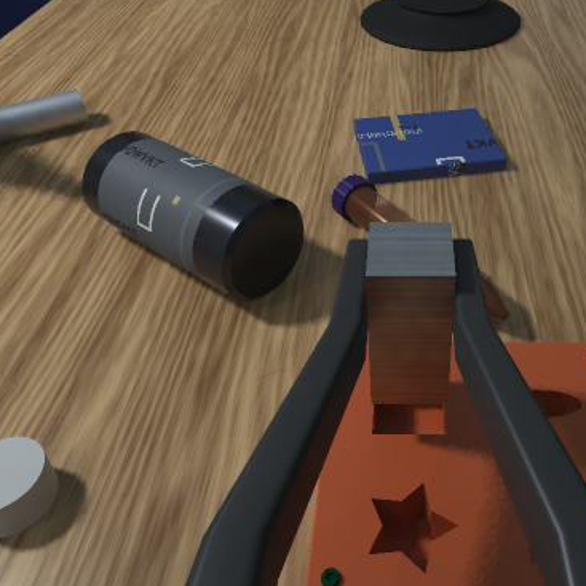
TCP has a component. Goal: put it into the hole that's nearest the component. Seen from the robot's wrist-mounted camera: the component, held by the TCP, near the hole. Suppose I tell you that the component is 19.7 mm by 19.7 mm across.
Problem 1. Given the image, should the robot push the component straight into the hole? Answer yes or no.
Yes. It's lined up and straight, so slide it straight in.

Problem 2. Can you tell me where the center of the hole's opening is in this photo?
[409, 403]

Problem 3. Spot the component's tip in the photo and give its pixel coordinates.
[409, 373]

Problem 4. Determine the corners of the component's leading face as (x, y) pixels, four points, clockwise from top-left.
[374, 346], [444, 346], [447, 404], [371, 404]

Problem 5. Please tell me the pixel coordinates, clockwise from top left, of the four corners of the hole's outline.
[375, 375], [443, 375], [446, 434], [372, 433]

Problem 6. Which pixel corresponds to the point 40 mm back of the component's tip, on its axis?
[410, 260]

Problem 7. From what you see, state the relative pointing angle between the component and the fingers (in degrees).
90°

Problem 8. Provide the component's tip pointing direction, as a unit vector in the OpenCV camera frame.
[-0.01, 0.81, 0.59]

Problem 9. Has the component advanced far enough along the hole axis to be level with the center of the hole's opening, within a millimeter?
No

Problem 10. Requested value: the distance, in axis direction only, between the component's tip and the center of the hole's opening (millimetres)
12.4 mm

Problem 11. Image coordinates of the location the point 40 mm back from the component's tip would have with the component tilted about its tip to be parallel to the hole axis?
[409, 260]

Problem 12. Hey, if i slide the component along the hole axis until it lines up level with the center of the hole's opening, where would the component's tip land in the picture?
[409, 403]

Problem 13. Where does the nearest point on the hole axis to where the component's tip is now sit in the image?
[409, 373]

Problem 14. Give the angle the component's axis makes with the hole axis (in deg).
0°
